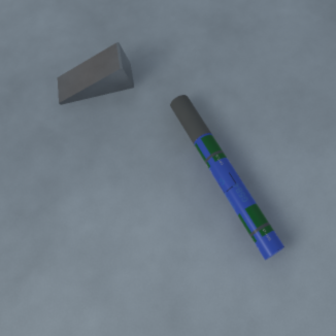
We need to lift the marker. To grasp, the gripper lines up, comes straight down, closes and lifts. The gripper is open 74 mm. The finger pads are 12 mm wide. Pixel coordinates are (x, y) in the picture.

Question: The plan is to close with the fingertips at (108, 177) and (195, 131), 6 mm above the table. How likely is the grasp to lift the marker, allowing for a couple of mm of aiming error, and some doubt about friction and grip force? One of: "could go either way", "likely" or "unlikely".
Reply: unlikely
